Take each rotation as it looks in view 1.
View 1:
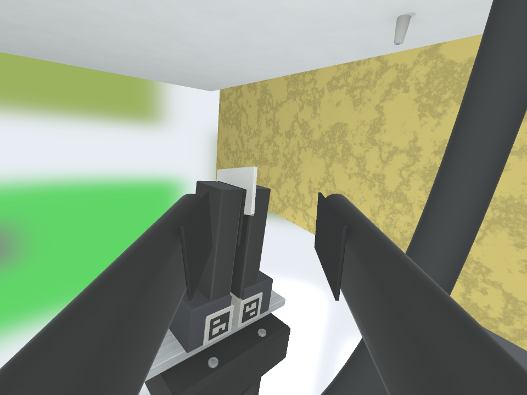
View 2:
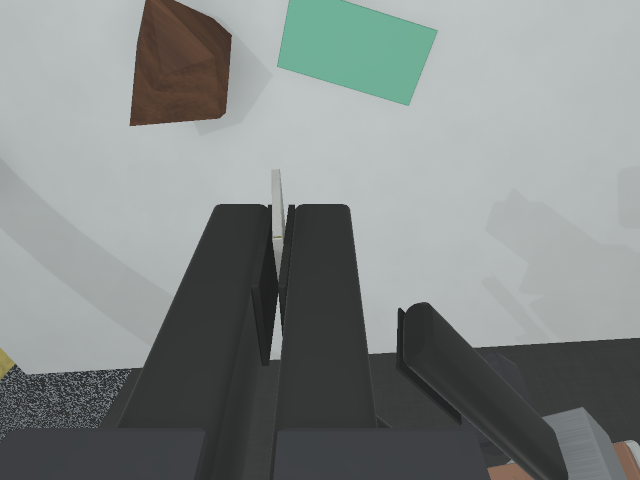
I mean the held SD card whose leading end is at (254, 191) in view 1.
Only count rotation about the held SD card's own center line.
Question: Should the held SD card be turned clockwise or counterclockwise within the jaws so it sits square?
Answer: Counterclockwise
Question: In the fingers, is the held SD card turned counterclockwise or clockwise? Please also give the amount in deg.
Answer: Clockwise, 6°
